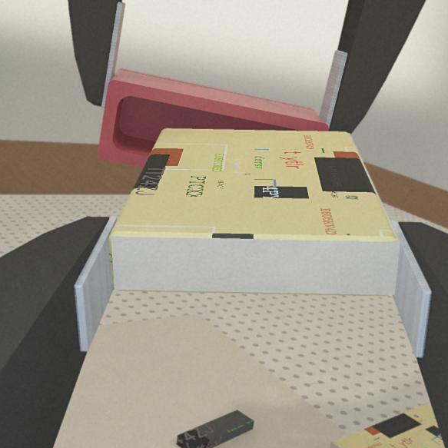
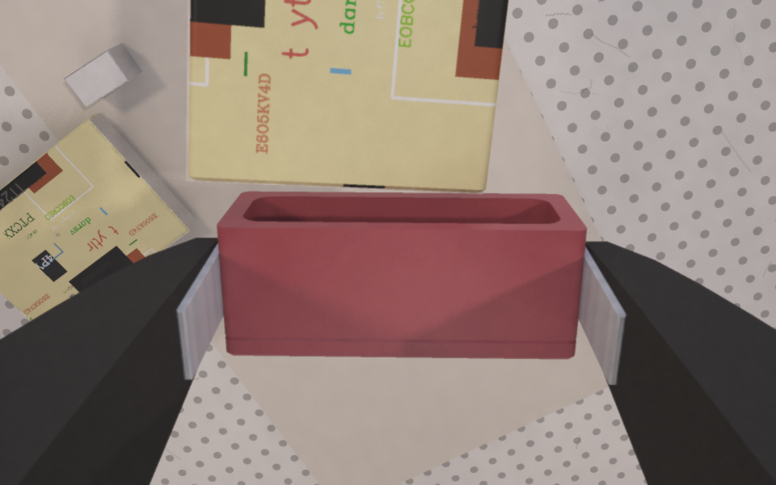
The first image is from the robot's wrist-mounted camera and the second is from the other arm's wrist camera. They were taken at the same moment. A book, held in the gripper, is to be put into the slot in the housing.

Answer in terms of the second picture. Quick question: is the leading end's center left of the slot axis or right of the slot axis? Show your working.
Leading end at (338, 181), slot at (401, 209)
Gap along the axis ≈ 7.6 mm
Pushed straight in, it lands at (339, 210)
Its miss has a component of 61.9 px left
Scale that way ≈ 3.88 px/mm
Offset = 61.9 / 3.88 = 16.0 mm
Answer: Left
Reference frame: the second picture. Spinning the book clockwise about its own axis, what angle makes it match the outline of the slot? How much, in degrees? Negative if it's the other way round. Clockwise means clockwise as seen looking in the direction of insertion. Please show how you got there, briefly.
Across its leading end, its midline runs from (190, 174) to (476, 187)
Matched to the slot, that would run from (195, 169) to (481, 193)
So it's rolled about 12° counterclockwise
Answer: 12
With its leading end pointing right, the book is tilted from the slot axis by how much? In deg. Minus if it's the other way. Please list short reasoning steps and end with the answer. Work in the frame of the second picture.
Leading end at (338, 181)
30 mm back along its center line: (347, 60)
If it were straight, that would be at (336, 60)
The difference has a component of 10.2 px right
At about 4.15 px/mm, that's 10.2 / 4.15 = 2.5 mm
Its rear end leans asin(2.5 / 30) = 5° that way, so its leading end points left
Answer: -5
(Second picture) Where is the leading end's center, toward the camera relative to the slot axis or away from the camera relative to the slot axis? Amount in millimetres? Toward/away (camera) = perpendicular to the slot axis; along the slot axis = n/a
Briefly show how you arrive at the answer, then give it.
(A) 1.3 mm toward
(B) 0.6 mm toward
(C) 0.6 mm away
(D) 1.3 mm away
The second picture: leading end at (338, 181), slot at (401, 209)
The first picture: leading end at (254, 150), slot at (213, 141)
Let g be the gap along the axis, d the offset away from the second picture's camera, and s the offset to the right in the second picture
s ≈ -15.9 mm
In the second picture it looks 6.9 mm out along the axis: 0.96 g + 0.29 d + 0.01 s = 6.9
In the first picture it looks 5.6 mm out along the axis: 0.23 g + 0.93 d - 0.28 s = 5.6
Solving: g = 7.5 mm, d = -0.6 mm
Answer: B
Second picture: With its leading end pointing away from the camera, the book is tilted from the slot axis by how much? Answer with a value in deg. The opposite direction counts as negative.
-3
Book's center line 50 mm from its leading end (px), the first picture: (254, 193)
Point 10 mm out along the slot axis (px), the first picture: (214, 147)
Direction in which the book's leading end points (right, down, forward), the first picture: [0.01, -0.38, 0.92]
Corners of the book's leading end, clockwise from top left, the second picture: (192, 168), (468, 181), (484, 194), (188, 181)
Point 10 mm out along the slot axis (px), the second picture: (401, 171)
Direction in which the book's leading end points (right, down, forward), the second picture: [-0.09, 0.96, 0.27]
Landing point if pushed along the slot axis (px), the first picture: (253, 145)
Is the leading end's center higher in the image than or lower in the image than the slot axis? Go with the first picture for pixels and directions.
Lower
